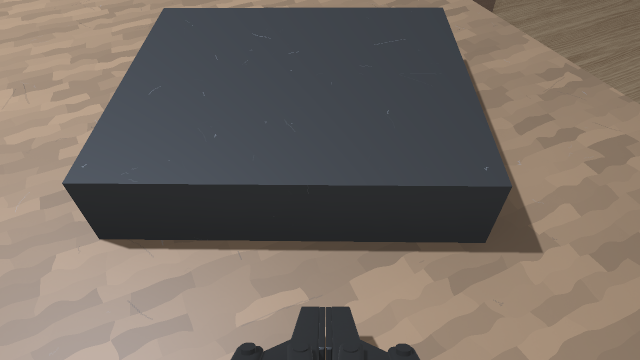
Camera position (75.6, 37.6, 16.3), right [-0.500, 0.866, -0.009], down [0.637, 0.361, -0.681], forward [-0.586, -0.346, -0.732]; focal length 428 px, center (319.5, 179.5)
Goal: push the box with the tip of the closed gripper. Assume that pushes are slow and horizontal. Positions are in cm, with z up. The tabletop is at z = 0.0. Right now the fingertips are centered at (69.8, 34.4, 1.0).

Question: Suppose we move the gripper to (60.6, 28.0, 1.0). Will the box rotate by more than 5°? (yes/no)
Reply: no
